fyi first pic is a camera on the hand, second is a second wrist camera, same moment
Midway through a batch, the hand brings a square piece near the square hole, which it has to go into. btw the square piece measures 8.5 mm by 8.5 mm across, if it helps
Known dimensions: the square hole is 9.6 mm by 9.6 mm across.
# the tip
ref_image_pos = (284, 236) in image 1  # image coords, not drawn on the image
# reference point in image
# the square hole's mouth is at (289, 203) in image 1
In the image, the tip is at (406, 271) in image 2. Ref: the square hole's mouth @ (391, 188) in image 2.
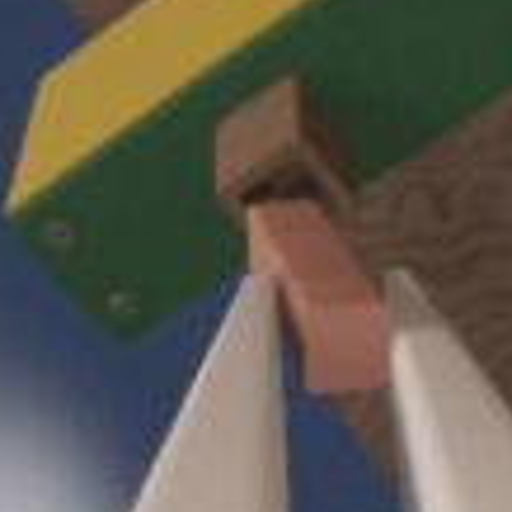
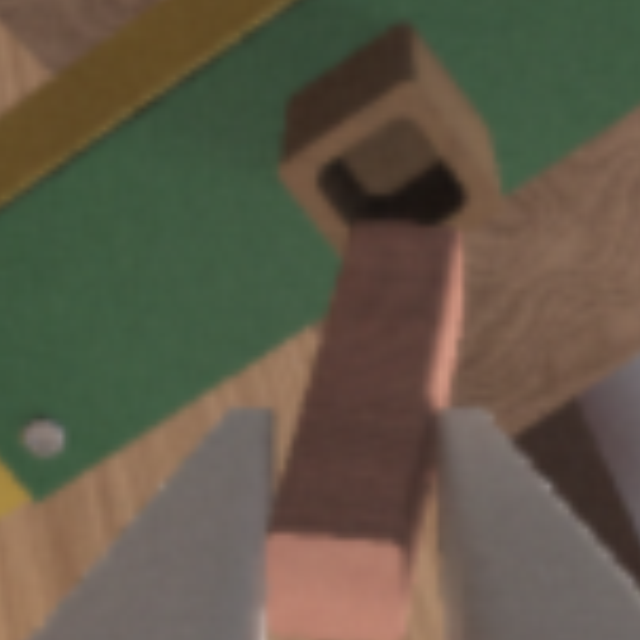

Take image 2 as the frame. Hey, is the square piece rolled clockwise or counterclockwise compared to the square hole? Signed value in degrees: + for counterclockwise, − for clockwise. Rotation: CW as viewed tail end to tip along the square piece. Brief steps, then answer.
Across its tip, its midline runs from (350, 268) to (463, 275)
Matched to the square hole, that would run from (361, 295) to (453, 246)
So it's rolled about 36° clockwise
So: -36

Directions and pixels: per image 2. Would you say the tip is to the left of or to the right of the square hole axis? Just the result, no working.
Right

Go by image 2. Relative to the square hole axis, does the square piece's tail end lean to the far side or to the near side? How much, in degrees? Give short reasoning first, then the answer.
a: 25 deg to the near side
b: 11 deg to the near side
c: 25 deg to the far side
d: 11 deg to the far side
Tip at (406, 271)
30 mm back along its center line: (348, 526)
If it were straight, that would be at (418, 445)
The difference has a component of 84.1 px to the far side
At about 14.23 px/mm, that's 84.1 / 14.23 = 5.9 mm
Its tail end leans asin(5.9 / 30) = 11° that way, so its tip points to the near side
So: d

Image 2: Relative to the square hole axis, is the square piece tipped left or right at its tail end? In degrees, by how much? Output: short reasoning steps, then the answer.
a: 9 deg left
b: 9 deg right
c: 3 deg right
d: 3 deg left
Tip at (406, 271)
30 mm back along its center line: (348, 526)
If it were straight, that would be at (418, 445)
The difference has a component of 75.4 px left
At about 16.21 px/mm, that's 75.4 / 16.21 = 4.7 mm
Its tail end leans asin(4.7 / 30) = 9° that way, so its tip points right
So: a
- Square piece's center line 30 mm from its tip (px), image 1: (336, 325)
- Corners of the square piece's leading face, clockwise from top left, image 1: (246, 204), (319, 198), (321, 268), (249, 274)
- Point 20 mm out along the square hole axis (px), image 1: (295, 287)
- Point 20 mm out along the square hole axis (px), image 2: (396, 277)
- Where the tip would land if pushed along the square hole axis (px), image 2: (403, 216)
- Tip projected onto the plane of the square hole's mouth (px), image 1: (281, 186)

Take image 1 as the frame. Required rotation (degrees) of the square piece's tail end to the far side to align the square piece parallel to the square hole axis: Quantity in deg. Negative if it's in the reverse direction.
12

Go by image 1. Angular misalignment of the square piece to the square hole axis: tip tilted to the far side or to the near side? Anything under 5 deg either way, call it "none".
Far side

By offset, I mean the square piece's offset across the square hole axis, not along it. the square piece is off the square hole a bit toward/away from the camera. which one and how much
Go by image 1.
toward, 2.4 mm
